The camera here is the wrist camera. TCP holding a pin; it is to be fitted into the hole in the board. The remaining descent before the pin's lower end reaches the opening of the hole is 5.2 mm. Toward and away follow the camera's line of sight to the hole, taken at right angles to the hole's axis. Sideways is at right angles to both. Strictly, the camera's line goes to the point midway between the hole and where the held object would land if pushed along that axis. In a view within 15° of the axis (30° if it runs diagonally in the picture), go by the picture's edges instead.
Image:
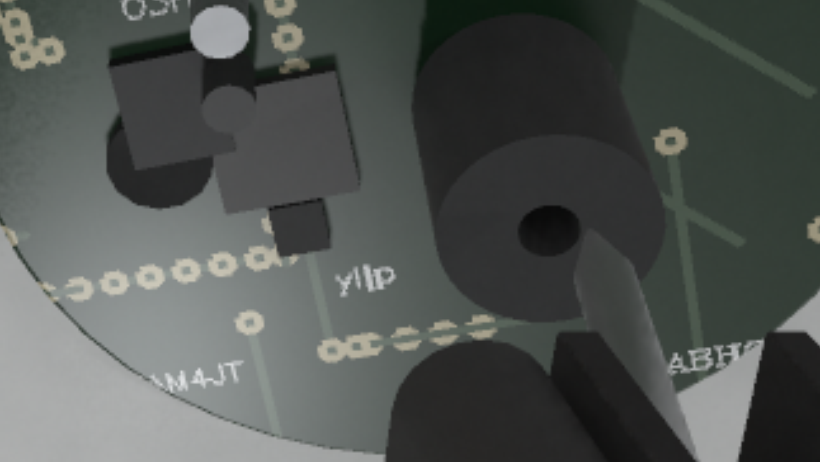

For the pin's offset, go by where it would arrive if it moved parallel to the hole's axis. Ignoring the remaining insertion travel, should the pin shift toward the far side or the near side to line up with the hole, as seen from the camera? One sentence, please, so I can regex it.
It should shift toward the far side.
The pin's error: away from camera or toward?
Toward the camera.
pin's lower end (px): [590, 232]
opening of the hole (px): [549, 231]
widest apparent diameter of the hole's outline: 63 px
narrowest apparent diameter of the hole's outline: 51 px
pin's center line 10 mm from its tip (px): [622, 334]
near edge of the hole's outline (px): [541, 206]
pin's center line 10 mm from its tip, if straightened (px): [622, 334]
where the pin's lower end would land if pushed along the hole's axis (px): [575, 184]
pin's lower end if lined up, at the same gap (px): [562, 279]
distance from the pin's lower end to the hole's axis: 3.2 mm
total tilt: 0 deg
